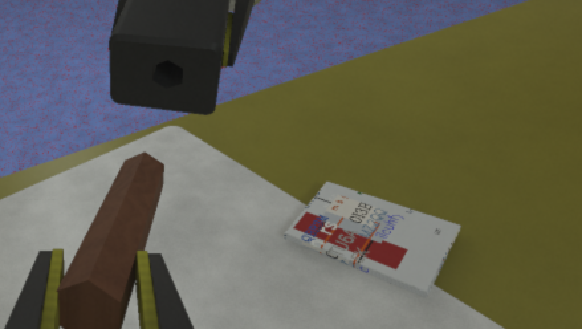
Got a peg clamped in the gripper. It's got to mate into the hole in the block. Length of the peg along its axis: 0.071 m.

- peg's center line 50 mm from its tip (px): [110, 255]
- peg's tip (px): [143, 173]
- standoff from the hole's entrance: 68 mm
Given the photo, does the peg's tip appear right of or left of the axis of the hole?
right
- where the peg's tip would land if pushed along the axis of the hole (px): [175, 55]
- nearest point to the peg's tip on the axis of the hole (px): [134, 193]
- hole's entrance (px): [167, 74]
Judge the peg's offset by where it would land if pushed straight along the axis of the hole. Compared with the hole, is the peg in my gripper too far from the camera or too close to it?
It's too close to the camera.
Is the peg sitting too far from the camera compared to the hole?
No
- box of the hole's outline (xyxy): [152, 60, 183, 88]
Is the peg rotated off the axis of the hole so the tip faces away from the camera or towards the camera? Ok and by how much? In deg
away, 23°
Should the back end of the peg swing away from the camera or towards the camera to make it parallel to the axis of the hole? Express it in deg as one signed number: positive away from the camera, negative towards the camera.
23
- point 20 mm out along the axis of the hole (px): [159, 103]
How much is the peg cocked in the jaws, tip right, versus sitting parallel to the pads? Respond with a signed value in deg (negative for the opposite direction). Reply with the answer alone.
13
